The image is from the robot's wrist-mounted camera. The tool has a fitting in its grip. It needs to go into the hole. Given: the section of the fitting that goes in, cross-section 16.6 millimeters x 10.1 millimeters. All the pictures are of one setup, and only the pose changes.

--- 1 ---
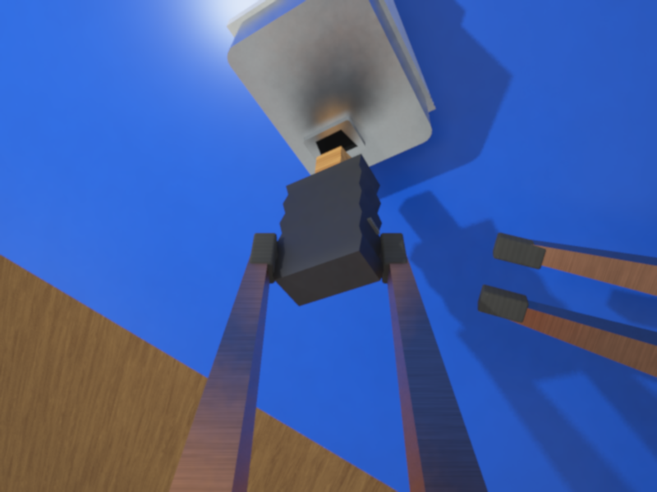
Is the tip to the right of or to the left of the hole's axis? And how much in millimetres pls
0.3 mm right

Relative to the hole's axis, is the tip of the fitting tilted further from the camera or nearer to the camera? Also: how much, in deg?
0.0 deg

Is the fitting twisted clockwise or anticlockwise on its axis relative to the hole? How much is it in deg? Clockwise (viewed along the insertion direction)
1.5 deg clockwise

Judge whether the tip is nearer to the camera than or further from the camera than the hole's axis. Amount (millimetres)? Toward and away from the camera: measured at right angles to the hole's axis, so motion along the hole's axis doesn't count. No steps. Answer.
3.1 mm further

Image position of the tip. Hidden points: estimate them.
[334, 159]

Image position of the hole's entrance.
[334, 145]

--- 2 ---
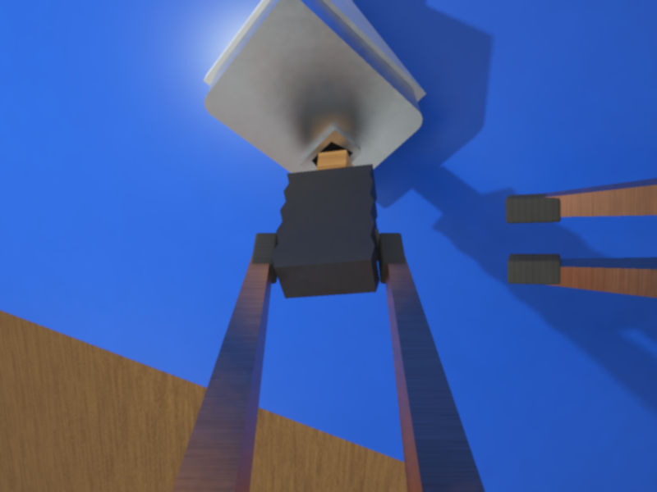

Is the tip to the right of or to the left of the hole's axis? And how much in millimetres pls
1.7 mm right

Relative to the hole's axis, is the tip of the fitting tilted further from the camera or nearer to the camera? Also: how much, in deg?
2.8 deg nearer

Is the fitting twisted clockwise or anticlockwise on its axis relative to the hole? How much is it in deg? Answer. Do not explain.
38.6 deg clockwise

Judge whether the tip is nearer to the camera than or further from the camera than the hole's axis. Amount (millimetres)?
0.4 mm nearer

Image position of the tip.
[334, 160]

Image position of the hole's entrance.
[330, 158]

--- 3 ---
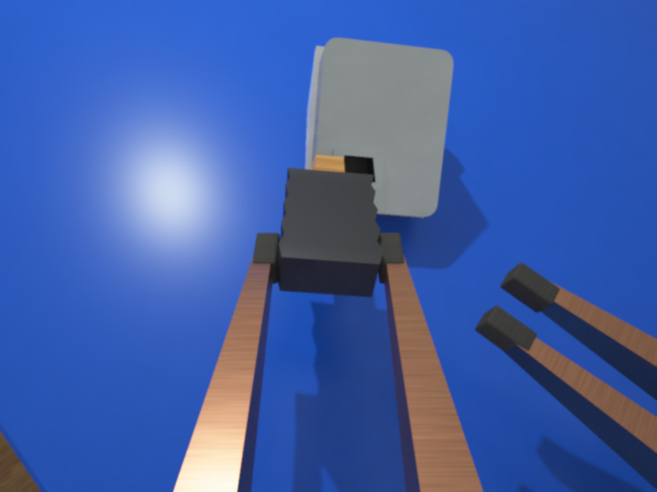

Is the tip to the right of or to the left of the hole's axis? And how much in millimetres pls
13.9 mm left

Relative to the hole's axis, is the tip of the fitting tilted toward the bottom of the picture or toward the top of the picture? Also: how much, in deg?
33.3 deg up

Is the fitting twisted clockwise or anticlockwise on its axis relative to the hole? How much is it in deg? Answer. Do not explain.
0.9 deg anticlockwise

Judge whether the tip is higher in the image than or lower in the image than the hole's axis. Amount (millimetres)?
1.5 mm higher

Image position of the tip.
[328, 165]

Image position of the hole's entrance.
[357, 168]

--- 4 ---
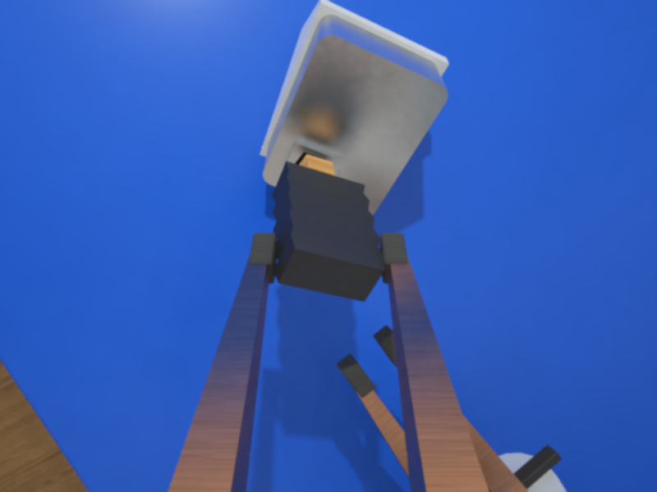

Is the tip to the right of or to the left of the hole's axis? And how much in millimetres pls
1.3 mm right

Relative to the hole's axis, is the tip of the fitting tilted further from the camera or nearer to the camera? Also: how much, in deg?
1.3 deg further

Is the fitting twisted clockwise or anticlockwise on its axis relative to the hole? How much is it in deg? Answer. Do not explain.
1.4 deg anticlockwise

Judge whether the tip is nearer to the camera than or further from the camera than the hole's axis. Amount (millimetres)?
4.7 mm nearer

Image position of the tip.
[315, 167]

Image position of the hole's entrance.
[312, 166]
